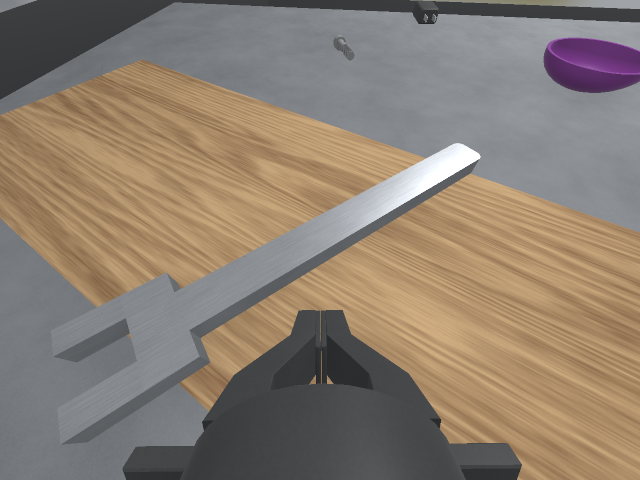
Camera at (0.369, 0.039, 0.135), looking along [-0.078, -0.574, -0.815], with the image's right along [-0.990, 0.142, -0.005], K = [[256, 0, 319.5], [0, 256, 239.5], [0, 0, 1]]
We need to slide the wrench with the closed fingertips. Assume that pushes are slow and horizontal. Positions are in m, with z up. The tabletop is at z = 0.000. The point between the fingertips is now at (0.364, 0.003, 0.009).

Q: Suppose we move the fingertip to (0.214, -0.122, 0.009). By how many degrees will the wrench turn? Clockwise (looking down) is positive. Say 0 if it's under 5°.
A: 0
